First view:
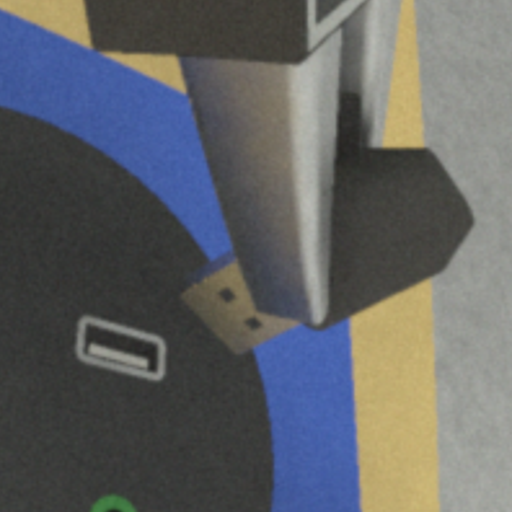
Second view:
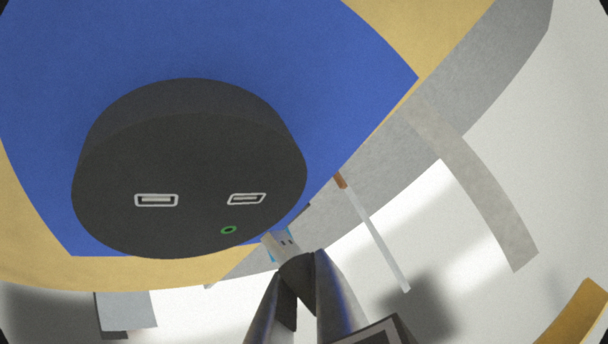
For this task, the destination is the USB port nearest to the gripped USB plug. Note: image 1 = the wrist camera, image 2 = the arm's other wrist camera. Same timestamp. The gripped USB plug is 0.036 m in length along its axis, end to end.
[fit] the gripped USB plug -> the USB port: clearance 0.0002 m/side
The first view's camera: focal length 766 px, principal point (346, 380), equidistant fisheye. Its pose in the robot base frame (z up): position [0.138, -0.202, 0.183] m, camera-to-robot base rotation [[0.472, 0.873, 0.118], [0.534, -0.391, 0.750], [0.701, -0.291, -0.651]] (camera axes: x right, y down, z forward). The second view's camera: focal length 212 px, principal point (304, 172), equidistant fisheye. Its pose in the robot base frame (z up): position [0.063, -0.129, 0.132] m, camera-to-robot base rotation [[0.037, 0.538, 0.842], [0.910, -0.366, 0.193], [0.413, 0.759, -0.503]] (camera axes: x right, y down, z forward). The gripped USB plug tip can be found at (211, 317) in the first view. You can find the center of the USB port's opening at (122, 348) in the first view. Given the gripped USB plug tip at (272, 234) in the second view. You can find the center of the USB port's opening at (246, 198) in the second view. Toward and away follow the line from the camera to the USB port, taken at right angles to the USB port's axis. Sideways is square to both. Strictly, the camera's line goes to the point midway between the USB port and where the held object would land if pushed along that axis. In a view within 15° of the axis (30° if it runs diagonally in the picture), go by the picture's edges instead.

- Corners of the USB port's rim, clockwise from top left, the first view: (85, 322), (159, 343), (157, 374), (82, 354)
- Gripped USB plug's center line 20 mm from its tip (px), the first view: (334, 248)
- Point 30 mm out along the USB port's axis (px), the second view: (276, 276)
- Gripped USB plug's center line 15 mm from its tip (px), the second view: (299, 267)
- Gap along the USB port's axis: 15.6 mm
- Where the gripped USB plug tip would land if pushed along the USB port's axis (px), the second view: (258, 197)
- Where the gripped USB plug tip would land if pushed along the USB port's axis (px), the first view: (151, 354)
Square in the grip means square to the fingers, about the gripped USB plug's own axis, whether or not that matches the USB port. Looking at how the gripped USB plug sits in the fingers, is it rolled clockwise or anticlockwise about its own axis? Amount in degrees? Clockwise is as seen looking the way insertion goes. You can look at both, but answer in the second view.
Anticlockwise, 5 degrees
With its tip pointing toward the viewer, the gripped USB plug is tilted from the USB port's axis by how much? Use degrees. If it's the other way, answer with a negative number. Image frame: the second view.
-1
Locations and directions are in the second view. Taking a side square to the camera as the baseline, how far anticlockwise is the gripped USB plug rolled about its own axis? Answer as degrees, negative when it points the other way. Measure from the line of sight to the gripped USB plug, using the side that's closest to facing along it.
26
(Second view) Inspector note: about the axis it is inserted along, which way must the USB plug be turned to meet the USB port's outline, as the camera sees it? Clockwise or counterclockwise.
counterclockwise
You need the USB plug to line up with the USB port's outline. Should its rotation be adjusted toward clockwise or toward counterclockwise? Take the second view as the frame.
It should be adjusted toward counterclockwise.
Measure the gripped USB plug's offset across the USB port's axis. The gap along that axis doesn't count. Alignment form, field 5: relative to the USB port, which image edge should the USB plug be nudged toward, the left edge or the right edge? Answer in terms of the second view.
Left edge
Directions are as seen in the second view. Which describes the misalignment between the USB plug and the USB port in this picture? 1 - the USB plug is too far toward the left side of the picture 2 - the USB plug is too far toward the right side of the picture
2
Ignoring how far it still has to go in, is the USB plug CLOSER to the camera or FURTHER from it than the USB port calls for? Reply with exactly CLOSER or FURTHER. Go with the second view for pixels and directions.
FURTHER
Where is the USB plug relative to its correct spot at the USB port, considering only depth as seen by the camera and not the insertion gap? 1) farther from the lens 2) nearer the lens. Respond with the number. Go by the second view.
1
